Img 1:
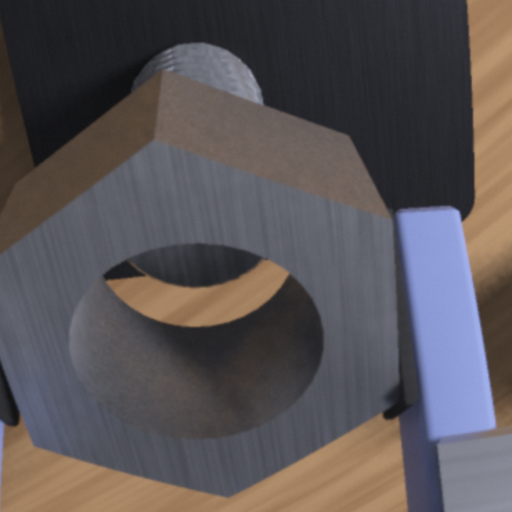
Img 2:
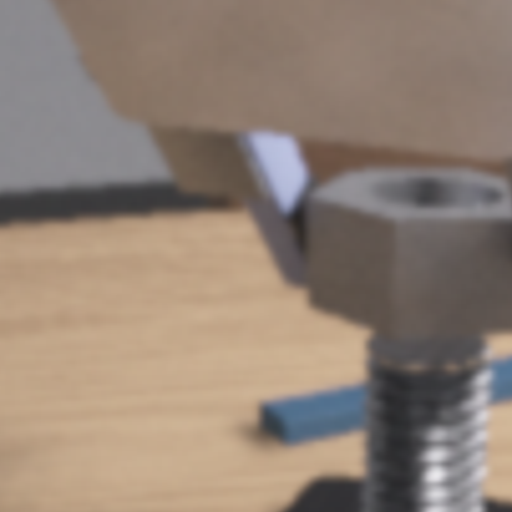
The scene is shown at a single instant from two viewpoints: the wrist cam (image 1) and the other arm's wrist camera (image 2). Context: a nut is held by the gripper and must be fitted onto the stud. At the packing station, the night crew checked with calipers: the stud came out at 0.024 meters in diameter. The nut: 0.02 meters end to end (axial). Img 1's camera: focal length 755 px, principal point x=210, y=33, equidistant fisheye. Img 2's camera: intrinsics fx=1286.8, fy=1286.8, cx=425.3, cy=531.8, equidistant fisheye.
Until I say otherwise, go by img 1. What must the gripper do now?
It's lined up and straight, so guide it straight on.
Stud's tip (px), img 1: x=195, y=216
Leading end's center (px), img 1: x=195, y=244
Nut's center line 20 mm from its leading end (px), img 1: x=196, y=348
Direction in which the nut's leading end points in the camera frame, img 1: [-0.02, -0.25, 0.97]
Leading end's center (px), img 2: x=429, y=303
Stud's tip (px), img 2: x=428, y=341
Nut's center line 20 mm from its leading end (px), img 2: x=434, y=194
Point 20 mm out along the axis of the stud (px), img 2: x=432, y=234
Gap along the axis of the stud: 7.3 mm
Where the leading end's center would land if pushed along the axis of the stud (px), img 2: x=428, y=341
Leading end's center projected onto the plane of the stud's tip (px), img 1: x=195, y=216

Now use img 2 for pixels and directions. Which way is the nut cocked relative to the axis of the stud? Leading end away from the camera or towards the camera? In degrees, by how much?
0°
